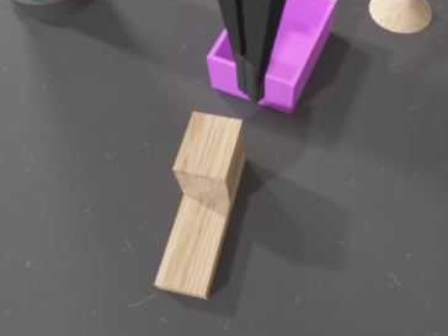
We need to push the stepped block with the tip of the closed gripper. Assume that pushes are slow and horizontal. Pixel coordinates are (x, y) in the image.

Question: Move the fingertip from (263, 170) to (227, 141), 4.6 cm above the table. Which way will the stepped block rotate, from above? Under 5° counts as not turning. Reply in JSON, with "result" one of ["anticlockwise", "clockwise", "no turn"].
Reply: {"result": "anticlockwise"}
